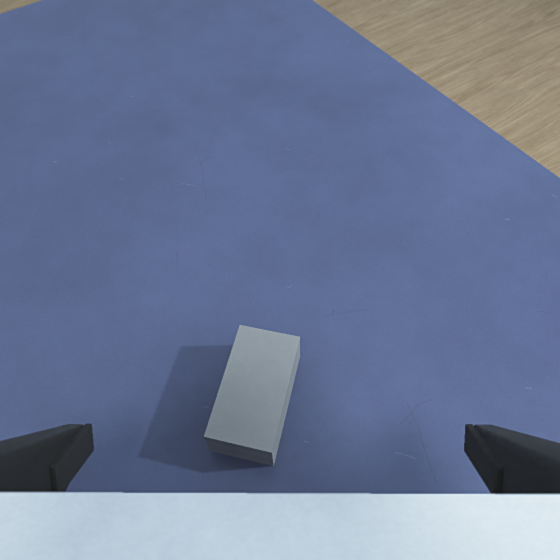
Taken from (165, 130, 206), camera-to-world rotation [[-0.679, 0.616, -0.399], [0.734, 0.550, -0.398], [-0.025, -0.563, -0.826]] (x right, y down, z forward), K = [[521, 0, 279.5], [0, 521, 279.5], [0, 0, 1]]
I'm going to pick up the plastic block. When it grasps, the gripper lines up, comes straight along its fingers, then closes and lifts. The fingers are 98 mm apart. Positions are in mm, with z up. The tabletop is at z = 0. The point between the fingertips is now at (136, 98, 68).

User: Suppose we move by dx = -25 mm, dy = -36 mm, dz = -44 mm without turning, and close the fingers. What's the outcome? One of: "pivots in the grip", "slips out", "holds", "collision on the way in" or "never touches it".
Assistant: never touches it

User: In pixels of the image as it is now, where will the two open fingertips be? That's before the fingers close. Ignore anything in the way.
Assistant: (127, 361) and (385, 360)

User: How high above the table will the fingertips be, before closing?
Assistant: 25 mm

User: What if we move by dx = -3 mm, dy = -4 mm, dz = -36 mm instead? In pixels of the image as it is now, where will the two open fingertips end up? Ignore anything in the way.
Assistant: (128, 455) and (428, 456)

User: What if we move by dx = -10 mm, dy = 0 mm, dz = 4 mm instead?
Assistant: (119, 404) and (488, 404)

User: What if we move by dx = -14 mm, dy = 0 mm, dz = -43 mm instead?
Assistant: (166, 446) and (452, 446)
